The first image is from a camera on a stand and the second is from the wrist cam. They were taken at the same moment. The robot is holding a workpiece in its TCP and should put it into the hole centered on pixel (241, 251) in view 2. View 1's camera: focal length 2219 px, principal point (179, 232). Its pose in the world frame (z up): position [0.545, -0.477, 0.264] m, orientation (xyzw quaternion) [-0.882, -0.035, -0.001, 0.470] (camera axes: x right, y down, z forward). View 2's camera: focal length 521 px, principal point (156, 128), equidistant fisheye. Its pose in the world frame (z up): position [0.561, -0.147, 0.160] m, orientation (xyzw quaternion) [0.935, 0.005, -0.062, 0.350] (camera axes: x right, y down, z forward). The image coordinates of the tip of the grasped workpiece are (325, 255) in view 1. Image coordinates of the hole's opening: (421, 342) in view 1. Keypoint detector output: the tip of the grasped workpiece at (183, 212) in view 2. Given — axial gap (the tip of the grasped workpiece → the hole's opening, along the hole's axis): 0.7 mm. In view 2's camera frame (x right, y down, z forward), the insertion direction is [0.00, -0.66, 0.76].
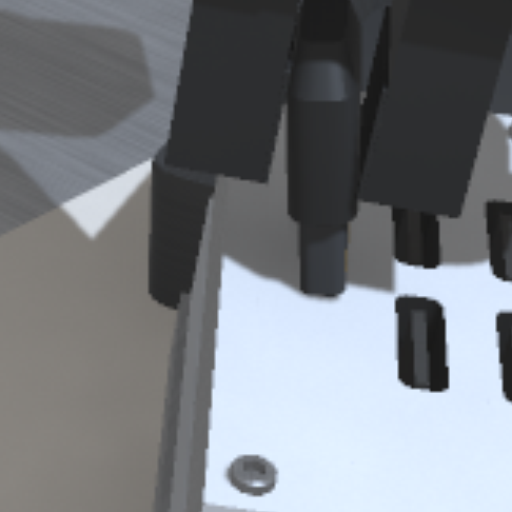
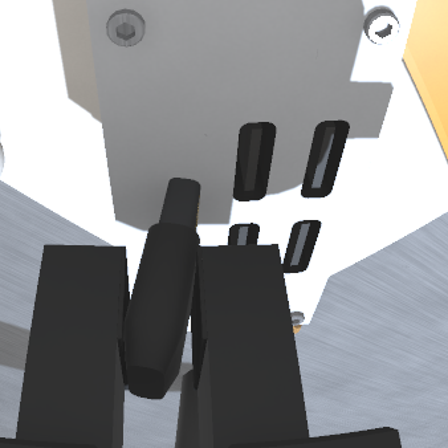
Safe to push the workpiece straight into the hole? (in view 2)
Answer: Not yet. Tilt the workpiece's tail end 10.9° right, pivoting on its tip. Shift the workpiece 11.4 mm right and 16.7 mm away from the camera. Then guide it straight in.
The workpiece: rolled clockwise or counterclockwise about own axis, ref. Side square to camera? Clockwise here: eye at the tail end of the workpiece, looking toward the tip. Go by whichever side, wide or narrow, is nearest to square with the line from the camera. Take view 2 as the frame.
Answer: counterclockwise
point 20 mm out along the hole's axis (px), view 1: (455, 216)
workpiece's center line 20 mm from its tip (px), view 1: (324, 128)
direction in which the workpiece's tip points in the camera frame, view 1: [0.04, 0.83, 0.55]
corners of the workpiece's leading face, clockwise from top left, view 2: (168, 175), (201, 179), (195, 243), (167, 239)
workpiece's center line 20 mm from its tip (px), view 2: (165, 297)
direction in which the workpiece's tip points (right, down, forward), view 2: [0.19, -0.65, 0.74]
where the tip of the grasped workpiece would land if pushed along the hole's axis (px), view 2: (183, 209)
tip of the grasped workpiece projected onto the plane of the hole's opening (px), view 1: (324, 259)
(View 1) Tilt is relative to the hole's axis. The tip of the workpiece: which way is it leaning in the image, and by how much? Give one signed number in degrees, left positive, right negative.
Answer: -10.9°
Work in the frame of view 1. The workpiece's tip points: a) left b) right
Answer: b
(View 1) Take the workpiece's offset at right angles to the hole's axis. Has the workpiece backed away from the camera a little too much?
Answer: Yes
